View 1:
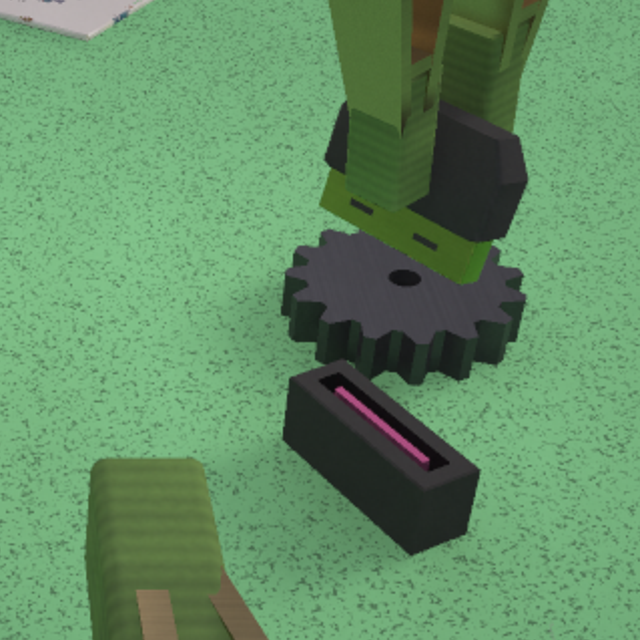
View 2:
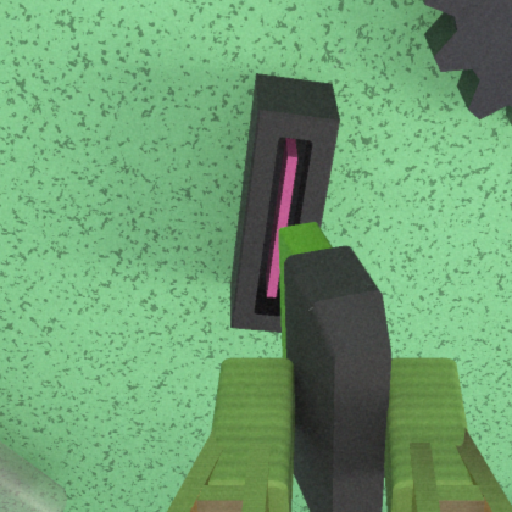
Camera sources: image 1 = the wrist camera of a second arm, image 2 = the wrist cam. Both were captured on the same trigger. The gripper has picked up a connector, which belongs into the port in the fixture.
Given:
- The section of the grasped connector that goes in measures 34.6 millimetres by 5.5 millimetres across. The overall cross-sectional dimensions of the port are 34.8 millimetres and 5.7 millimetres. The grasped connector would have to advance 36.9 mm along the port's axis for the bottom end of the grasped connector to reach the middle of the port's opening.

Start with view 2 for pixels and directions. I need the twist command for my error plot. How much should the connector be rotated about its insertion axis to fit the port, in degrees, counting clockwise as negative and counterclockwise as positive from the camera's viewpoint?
-10°
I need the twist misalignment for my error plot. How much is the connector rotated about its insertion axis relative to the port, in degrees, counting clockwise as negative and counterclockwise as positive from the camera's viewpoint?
10°
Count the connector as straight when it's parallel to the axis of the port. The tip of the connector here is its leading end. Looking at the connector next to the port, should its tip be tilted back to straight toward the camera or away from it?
Its tip should be tilted back away from the camera.
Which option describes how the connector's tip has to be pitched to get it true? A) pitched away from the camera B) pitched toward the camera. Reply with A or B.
A
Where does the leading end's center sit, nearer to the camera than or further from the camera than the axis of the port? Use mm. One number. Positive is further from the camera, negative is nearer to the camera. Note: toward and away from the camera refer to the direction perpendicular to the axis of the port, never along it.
-5
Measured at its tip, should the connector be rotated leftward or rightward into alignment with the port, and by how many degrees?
Rightward, 14°
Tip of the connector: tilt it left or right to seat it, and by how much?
Right by 14°
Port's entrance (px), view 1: [381, 420]
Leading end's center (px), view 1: [395, 242]
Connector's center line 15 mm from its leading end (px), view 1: [423, 164]
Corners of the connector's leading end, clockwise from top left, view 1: [317, 205], [335, 203], [478, 282], [459, 285]
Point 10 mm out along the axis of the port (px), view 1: [388, 378]
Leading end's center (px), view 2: [299, 330]
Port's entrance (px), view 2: [281, 232]
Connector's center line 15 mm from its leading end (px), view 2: [333, 394]
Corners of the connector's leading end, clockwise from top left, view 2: [277, 227], [317, 220], [317, 416], [283, 424]
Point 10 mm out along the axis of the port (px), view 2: [284, 262]
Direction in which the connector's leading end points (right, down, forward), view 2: [-0.32, -0.63, 0.71]
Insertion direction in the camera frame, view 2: [-0.08, -0.64, 0.77]
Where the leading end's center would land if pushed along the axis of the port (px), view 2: [287, 208]
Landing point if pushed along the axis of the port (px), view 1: [367, 407]
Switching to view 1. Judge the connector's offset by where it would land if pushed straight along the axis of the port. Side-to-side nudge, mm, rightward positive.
3 mm
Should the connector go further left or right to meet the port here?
right
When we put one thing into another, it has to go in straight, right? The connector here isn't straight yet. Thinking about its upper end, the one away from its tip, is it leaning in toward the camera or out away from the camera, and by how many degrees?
Out away from the camera, 10 degrees.
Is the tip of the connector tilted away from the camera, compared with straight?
No
